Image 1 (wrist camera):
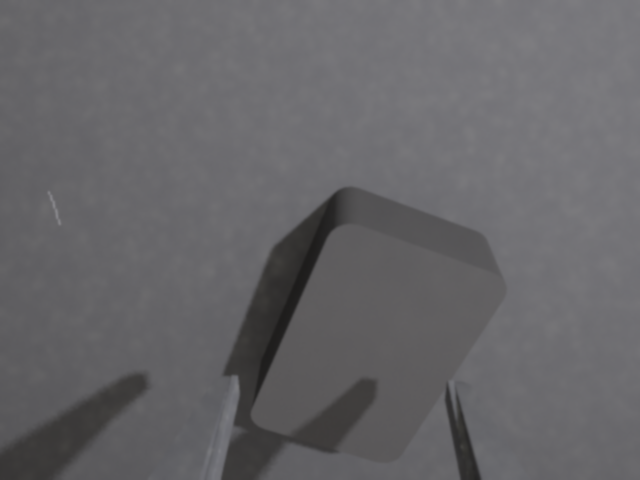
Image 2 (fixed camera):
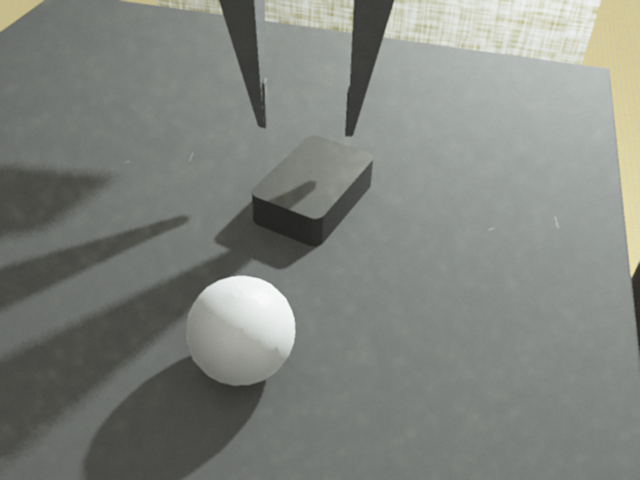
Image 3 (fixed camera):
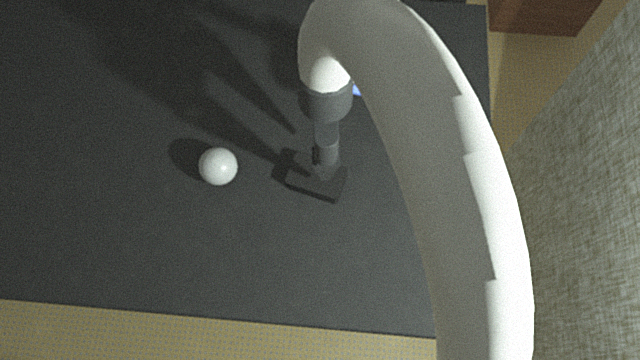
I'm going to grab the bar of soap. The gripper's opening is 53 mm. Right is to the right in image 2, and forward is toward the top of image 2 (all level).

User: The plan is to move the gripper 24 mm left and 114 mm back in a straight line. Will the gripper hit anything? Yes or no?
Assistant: No
